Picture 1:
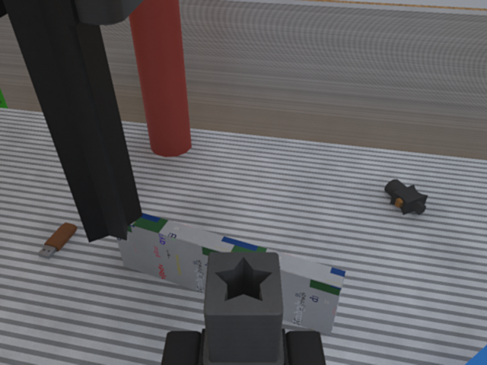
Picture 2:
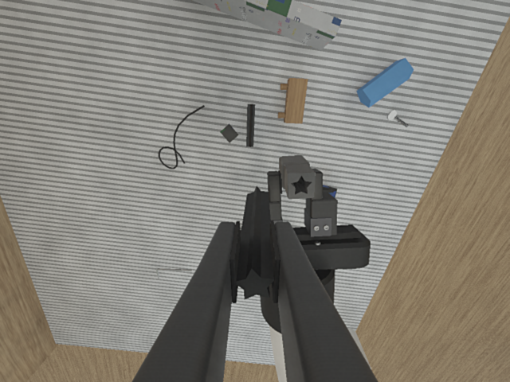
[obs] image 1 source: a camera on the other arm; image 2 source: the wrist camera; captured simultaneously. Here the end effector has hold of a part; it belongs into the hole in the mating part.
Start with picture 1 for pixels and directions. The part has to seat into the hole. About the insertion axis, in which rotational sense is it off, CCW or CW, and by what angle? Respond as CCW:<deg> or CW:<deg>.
CCW:3.6
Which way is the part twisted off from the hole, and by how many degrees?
Counterclockwise, 3.6°
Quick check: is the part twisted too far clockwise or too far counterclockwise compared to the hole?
counterclockwise
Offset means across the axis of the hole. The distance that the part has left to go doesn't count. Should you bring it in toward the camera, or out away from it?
In toward the camera
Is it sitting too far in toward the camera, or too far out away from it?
Too far out away from it
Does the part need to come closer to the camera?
Yes.
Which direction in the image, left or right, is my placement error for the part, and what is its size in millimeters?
Left, 28.5 mm
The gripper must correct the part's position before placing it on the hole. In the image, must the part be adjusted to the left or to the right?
To the right
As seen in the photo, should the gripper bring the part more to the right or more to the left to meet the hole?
It should bring it more to the right.
